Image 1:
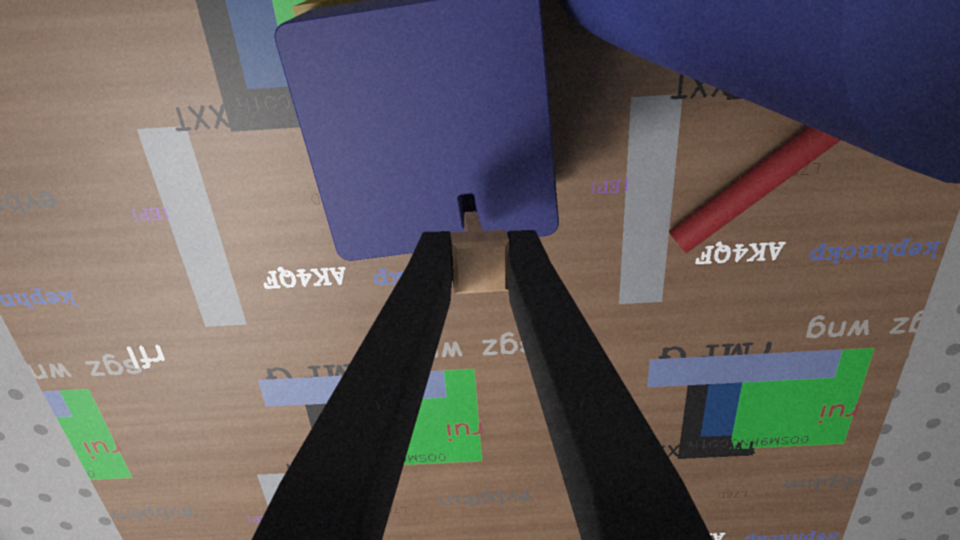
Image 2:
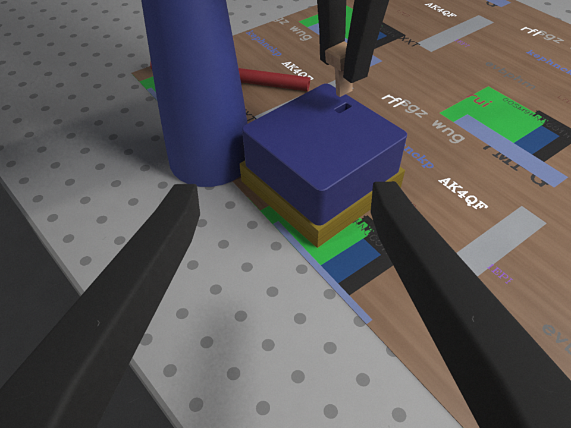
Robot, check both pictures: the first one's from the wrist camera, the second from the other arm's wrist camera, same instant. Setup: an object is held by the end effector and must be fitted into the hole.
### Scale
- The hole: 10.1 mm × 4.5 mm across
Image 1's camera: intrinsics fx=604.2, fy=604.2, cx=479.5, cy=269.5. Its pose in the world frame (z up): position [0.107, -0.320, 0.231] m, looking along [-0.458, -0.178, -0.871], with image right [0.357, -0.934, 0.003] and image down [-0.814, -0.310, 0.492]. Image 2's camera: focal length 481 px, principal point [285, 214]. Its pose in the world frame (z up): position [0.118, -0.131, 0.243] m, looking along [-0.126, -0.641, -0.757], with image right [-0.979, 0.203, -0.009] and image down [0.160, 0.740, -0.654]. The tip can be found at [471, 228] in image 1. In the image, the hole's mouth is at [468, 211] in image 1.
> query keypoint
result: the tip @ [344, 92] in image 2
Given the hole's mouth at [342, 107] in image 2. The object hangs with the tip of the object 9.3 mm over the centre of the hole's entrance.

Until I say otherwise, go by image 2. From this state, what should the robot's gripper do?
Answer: Swing the object's rear end 7° right, pivoting on its tip. Twist it 7° counterclockwise, as seen from its rear end. Move the object 1.0 mm toward the camera. Then push it straight in.
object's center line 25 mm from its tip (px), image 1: [481, 267]
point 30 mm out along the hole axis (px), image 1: [466, 263]
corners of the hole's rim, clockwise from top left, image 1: [457, 195], [474, 193], [479, 226], [463, 228]
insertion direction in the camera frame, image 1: [0.00, -0.49, 0.87]
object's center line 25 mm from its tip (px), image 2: [342, 50]
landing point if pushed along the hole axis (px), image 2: [343, 106]
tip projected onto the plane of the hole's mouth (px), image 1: [471, 213]
